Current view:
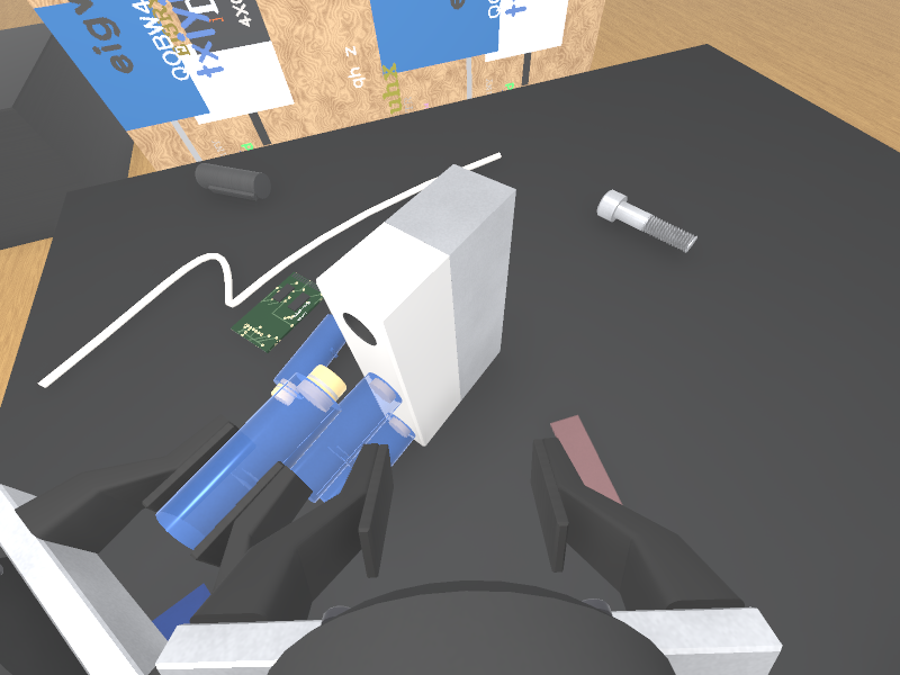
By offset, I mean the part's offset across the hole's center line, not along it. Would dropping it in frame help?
No
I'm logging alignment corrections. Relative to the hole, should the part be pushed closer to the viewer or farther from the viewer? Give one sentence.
It should be pushed closer to the viewer.
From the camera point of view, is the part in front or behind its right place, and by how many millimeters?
Behind, 6 mm
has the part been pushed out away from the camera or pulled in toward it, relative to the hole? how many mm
pushed out away from the camera, 6 mm
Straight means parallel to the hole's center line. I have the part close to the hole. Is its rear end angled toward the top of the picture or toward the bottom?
Bottom
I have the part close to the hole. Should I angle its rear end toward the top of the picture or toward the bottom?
Top
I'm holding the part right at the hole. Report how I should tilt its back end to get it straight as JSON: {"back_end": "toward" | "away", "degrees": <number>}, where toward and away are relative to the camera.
{"back_end": "away", "degrees": 2.2}
